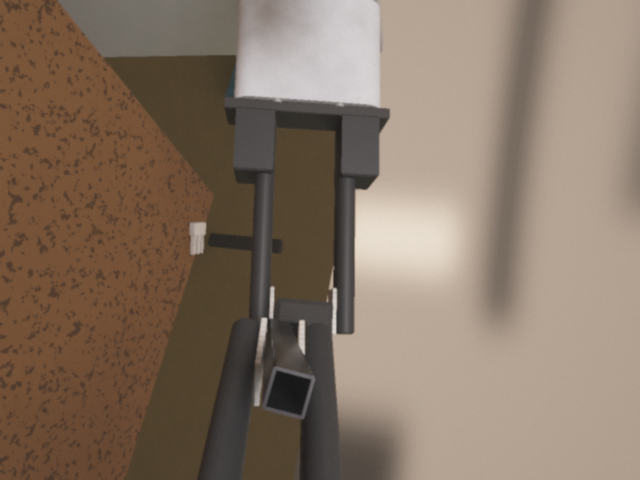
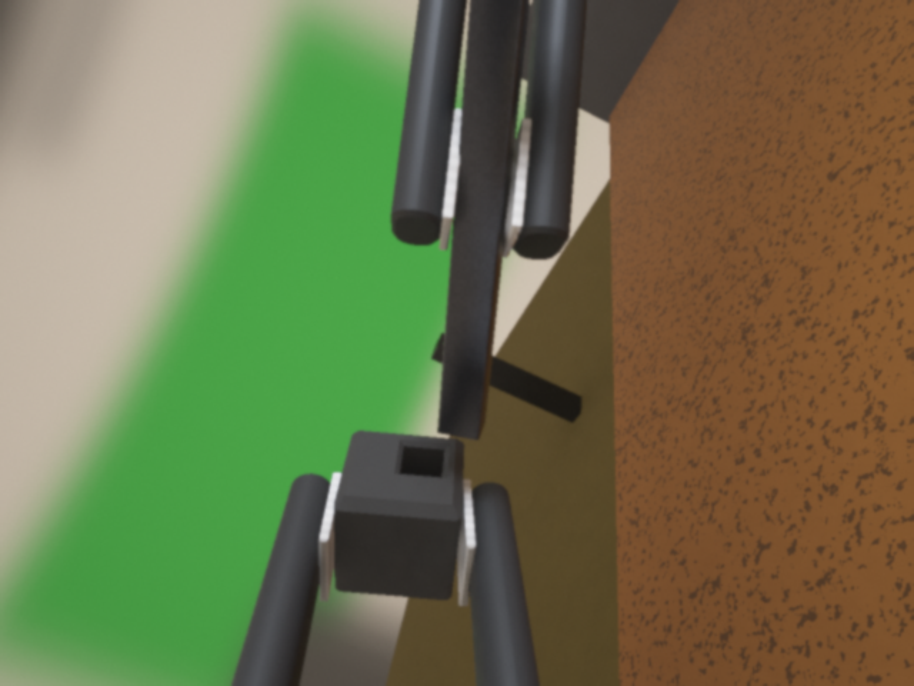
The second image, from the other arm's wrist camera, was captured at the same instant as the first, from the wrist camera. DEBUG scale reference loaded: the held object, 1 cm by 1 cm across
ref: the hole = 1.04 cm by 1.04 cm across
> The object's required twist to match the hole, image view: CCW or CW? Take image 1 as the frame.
CCW
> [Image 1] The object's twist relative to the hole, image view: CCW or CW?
CW
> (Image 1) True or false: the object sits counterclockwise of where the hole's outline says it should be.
False.
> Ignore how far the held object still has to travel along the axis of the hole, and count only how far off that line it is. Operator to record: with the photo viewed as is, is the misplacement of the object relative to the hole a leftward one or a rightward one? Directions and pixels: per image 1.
Leftward
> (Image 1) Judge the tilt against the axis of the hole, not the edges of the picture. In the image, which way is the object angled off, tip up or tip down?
Tip up
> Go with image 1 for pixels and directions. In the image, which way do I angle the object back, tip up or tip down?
Tip down
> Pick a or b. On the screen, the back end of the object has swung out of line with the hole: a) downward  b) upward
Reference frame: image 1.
a
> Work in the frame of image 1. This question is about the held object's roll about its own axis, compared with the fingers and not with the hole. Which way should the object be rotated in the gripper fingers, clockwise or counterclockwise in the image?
Counterclockwise
